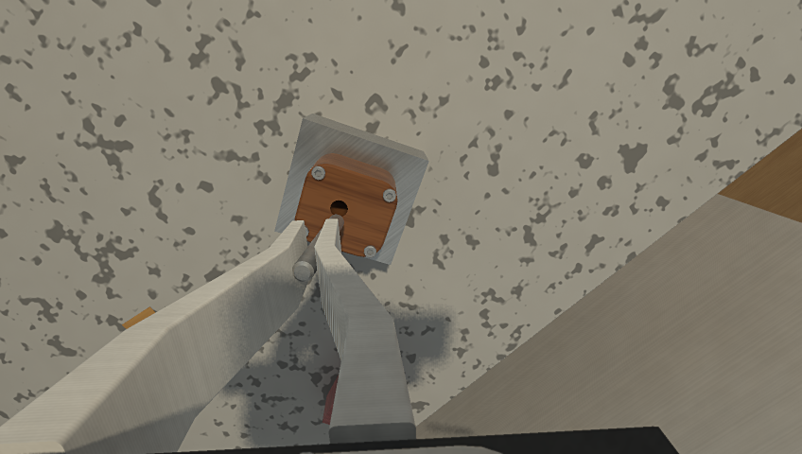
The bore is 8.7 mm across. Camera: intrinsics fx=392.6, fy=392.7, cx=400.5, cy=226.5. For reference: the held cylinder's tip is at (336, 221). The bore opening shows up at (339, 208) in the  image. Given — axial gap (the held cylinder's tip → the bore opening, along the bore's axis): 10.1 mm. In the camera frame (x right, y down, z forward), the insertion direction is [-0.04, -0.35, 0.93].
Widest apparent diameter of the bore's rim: 18 px
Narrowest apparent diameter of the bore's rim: 16 px
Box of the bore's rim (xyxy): [330, 200, 347, 216]
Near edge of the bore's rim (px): (341, 200)
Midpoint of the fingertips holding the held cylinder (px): (318, 247)
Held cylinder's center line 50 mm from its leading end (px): (310, 260)
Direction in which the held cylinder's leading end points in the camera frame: [0.03, -0.29, 0.96]
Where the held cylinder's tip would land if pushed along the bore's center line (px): (339, 214)
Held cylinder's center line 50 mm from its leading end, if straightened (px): (321, 269)

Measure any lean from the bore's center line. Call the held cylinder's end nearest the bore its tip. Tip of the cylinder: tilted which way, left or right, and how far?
5° to the right

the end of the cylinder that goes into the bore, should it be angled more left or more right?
left

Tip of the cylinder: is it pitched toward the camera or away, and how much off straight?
Away, 2°

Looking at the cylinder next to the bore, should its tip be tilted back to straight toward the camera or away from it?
Its tip should be tilted back toward the camera.

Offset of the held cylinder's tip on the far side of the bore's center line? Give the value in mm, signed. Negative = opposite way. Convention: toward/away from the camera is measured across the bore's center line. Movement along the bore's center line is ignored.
2.8

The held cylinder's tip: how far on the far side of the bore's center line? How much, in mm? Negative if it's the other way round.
2.8
